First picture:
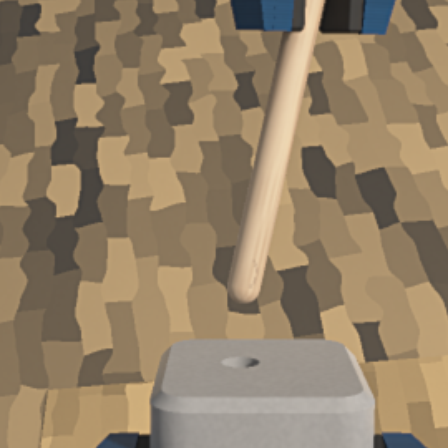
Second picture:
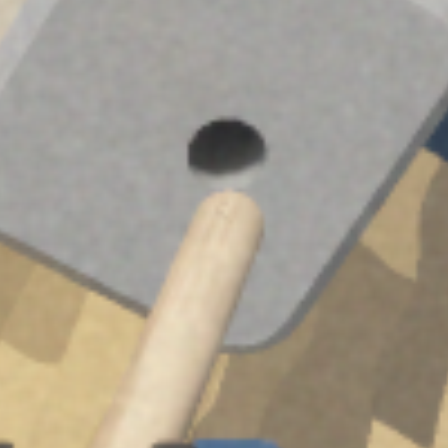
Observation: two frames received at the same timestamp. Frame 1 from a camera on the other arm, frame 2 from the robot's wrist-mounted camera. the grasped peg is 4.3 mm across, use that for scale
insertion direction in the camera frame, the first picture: [0.00, 0.98, 0.20]
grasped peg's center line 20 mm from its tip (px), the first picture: [273, 150]
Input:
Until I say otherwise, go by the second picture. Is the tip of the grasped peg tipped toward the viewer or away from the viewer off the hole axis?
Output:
away
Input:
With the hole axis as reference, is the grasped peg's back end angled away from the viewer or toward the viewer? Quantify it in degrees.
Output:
toward, 3 deg
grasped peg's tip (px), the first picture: [240, 303]
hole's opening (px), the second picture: [226, 154]
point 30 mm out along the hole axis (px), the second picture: [269, 388]
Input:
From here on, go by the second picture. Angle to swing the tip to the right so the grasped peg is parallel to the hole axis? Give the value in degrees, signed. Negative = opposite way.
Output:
-14
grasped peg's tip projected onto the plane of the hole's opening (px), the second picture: [225, 159]
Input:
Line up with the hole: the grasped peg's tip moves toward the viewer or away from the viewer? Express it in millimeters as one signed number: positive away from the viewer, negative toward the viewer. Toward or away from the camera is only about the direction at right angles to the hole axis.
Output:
-0.3
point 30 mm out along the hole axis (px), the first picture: [240, 129]
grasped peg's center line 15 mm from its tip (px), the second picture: [189, 323]
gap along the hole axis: 7.8 mm
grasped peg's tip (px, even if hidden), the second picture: [234, 212]
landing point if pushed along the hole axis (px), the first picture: [239, 361]
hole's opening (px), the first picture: [240, 362]
